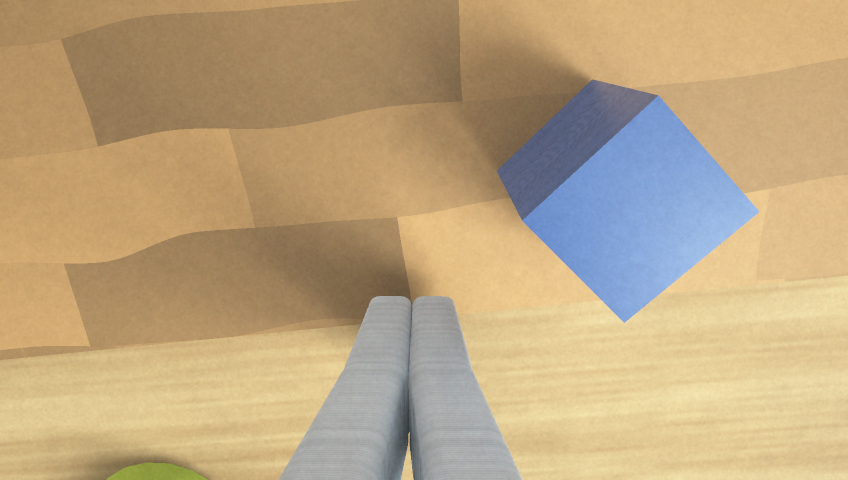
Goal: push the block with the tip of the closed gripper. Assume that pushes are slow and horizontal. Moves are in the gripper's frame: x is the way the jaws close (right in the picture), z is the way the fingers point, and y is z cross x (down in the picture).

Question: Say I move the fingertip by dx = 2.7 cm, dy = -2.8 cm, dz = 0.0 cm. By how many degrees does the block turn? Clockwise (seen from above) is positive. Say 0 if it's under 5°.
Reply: 0
